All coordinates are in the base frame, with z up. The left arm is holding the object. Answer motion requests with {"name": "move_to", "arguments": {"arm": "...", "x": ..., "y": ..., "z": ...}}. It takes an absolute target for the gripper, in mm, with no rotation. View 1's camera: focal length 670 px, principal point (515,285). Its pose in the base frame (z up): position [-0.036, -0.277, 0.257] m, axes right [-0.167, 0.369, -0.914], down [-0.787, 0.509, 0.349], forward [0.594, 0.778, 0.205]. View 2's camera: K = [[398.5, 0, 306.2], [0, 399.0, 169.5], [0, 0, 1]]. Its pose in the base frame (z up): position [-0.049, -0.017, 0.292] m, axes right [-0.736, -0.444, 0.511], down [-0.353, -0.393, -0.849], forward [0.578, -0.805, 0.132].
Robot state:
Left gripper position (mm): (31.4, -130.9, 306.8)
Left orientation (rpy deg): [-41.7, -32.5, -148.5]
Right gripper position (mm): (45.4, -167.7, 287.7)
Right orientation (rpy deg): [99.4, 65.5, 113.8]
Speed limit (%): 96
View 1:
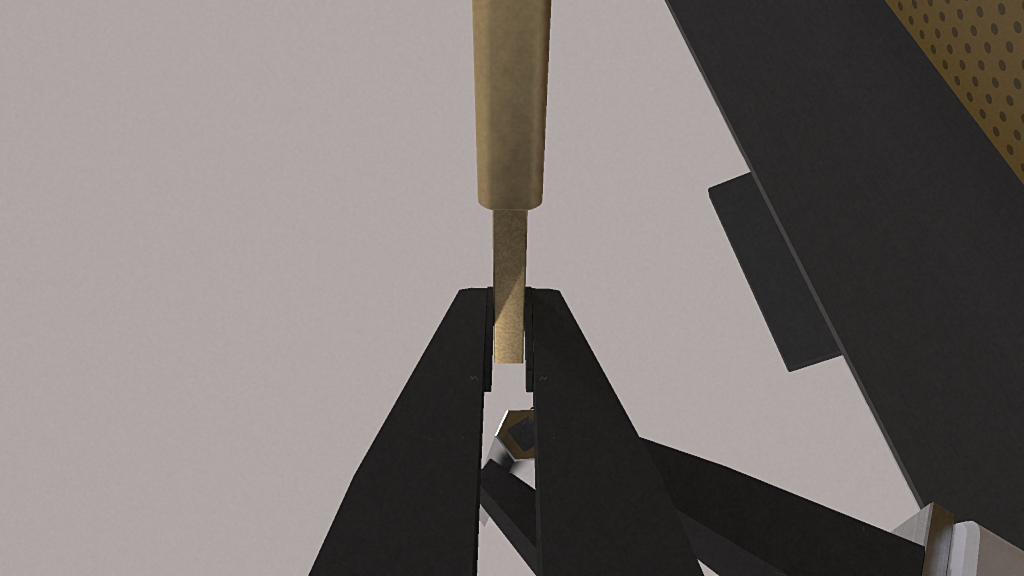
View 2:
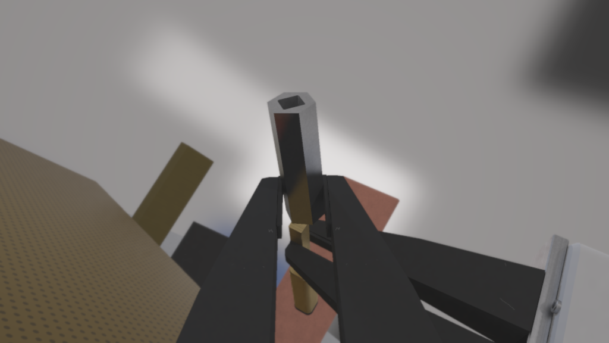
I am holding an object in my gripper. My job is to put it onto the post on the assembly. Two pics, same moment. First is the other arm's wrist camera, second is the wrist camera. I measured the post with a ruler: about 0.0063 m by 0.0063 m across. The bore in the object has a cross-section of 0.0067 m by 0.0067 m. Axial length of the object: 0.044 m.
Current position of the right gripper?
(45.4, -167.7, 287.7)
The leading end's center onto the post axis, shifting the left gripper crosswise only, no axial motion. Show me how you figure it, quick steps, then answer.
Now at (31.4, -130.9, 306.8)
Move by (7.2, 0.2, 3.3)
x: 31.4 + 7.2 = 38.6
y: -130.9 + 0.2 = -130.7
z: 306.8 + 3.3 = 310.1
Answer: {"name": "move_to", "arguments": {"arm": "left", "x": 38.6, "y": -130.7, "z": 310.1}}
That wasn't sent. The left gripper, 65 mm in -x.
{"name": "move_to", "arguments": {"arm": "left", "x": -33.6, "y": -130.9, "z": 306.8}}
